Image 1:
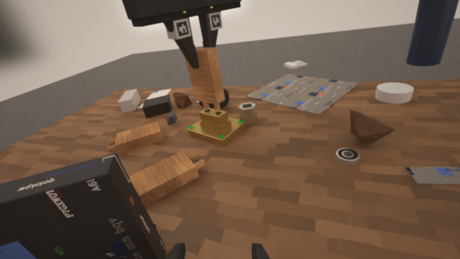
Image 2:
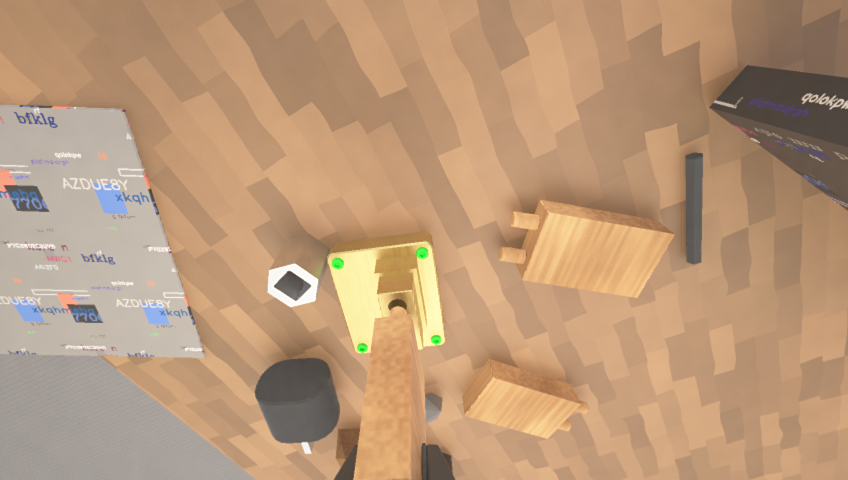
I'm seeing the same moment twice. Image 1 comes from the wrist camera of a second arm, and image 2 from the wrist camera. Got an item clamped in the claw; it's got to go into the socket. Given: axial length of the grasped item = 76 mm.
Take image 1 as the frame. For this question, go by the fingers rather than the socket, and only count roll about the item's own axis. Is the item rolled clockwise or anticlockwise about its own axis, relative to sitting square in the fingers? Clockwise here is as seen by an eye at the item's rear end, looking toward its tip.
anticlockwise
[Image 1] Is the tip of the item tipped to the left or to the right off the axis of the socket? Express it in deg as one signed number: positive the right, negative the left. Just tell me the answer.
0
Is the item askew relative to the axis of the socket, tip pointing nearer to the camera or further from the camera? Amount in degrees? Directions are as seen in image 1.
0°
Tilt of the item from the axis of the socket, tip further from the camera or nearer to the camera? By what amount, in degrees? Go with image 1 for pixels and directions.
0°
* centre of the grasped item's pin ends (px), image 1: (212, 109)
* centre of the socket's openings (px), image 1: (212, 111)
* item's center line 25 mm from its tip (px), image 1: (208, 91)
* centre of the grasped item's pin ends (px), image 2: (401, 329)
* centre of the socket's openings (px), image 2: (401, 323)
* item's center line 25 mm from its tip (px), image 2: (400, 373)
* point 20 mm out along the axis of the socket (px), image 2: (399, 356)
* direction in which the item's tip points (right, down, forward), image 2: [-0.01, -0.49, 0.87]
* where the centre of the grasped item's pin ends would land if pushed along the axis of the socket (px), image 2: (401, 322)
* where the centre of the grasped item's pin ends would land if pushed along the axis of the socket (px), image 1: (212, 112)
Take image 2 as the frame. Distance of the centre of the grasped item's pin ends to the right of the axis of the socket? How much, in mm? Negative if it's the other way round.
0.4
